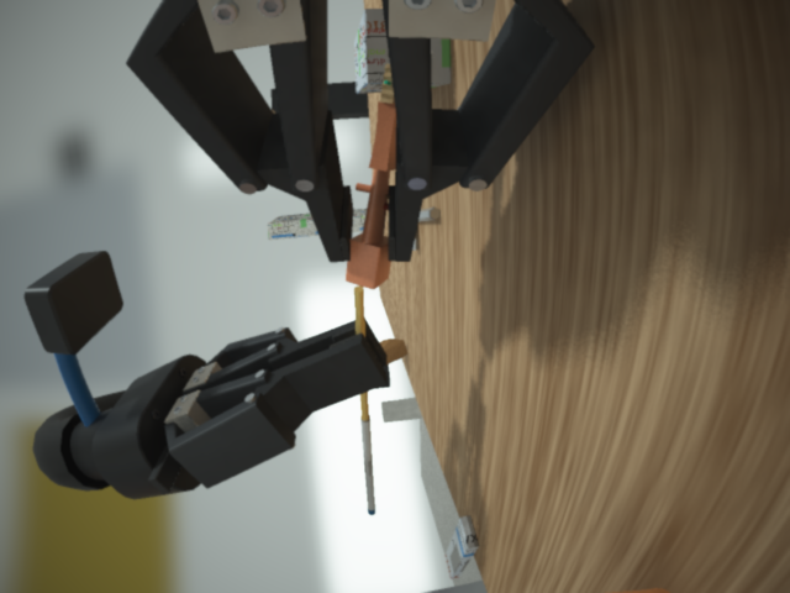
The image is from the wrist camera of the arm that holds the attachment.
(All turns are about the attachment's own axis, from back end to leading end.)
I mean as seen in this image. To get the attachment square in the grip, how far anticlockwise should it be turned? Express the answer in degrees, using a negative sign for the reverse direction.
22
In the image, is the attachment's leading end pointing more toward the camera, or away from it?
Away
